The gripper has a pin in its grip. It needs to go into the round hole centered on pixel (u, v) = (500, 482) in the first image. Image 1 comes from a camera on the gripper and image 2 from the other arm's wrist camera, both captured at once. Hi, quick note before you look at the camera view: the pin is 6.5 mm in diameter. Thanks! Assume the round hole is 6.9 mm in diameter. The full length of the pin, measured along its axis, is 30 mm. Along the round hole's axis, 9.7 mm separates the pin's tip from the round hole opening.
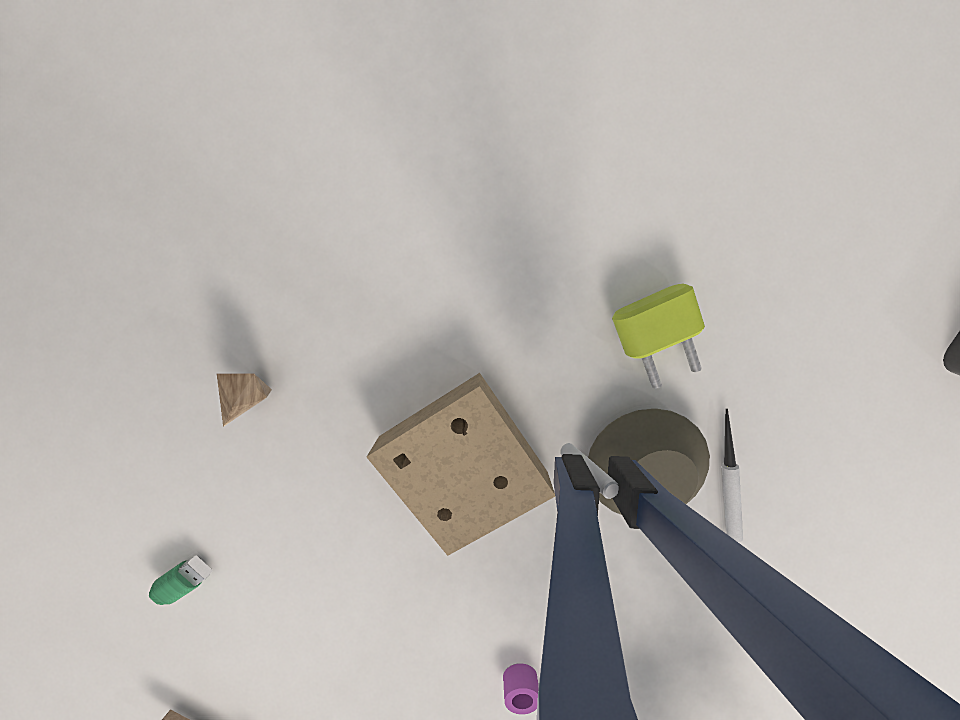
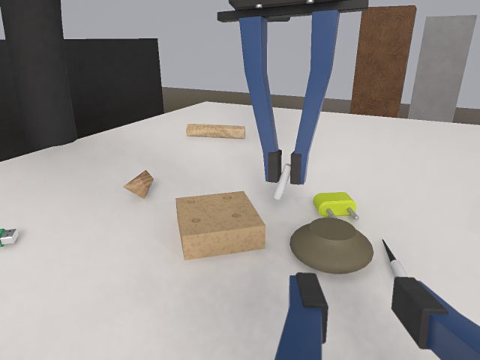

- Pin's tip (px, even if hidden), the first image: [566, 449]
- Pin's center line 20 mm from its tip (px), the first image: [594, 474]
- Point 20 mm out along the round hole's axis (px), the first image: [503, 511]
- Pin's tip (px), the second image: [276, 197]
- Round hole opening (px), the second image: [236, 215]
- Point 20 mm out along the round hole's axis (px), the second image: [236, 192]
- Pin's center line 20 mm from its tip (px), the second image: [284, 176]
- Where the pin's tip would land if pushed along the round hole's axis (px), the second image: [276, 208]
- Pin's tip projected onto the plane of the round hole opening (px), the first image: [561, 438]
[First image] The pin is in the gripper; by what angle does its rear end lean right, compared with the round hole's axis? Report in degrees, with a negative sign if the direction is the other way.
16
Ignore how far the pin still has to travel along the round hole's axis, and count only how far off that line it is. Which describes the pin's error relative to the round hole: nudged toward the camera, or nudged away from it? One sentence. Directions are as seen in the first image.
It's nudged toward the camera.
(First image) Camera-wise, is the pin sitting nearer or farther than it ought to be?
nearer
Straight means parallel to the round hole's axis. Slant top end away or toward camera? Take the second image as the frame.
away
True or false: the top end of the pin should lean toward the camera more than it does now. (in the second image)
False
